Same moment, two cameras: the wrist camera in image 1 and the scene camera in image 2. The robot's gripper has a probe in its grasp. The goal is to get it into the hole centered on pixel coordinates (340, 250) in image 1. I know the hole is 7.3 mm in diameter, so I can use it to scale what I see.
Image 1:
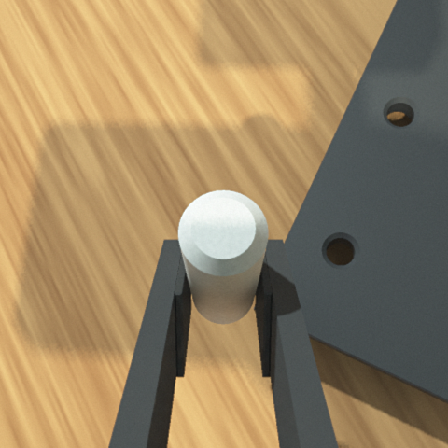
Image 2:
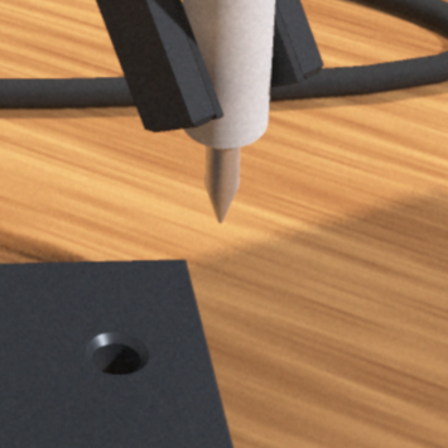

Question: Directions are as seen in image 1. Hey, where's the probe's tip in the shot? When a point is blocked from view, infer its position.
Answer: x=223, y=311

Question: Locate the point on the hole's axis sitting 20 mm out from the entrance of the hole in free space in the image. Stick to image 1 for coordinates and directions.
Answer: x=346, y=230

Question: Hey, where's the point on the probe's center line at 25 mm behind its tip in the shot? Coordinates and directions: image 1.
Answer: x=223, y=288

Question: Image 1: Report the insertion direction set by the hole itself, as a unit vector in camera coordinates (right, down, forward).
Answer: [0.13, 0.30, 0.94]

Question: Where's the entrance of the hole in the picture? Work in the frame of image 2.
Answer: x=117, y=353

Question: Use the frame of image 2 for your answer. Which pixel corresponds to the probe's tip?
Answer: x=220, y=221

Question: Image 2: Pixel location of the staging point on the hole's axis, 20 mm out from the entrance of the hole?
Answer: x=126, y=246

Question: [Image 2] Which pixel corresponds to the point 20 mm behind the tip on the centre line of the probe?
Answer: x=223, y=127

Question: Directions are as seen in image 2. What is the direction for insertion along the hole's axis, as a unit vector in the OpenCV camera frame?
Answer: [-0.05, 0.83, 0.56]

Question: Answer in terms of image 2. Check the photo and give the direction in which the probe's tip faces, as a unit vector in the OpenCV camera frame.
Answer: [0.03, 0.75, 0.66]

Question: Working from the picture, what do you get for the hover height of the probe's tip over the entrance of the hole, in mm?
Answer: 4.0

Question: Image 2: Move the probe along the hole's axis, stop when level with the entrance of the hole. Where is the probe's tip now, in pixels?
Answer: x=217, y=241

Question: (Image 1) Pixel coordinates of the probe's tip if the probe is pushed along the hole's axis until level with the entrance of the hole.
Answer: x=225, y=313

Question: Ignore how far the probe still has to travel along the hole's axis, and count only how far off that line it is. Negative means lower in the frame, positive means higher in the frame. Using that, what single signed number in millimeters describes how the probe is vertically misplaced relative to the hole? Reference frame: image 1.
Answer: -15.4 mm

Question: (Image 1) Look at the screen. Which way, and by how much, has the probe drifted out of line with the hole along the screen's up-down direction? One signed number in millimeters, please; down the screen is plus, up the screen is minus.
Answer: +15.4 mm

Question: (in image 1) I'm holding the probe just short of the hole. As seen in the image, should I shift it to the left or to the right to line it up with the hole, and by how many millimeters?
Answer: To the right, 29.7 mm

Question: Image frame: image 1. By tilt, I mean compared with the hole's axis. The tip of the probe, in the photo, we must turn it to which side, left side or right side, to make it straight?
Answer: right

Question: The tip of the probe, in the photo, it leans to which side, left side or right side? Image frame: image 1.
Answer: left

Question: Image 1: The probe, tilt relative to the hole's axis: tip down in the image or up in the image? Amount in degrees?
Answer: 4° down

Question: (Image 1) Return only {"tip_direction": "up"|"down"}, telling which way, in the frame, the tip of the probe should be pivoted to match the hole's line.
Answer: {"tip_direction": "up"}

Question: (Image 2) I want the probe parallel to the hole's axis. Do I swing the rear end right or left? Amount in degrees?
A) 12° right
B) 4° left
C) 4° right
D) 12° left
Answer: C

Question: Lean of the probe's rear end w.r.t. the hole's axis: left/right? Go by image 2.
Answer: left

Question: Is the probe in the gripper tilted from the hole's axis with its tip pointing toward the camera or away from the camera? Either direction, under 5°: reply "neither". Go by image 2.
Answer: away

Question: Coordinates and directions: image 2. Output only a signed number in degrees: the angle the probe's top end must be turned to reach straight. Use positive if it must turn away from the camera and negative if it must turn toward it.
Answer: 8
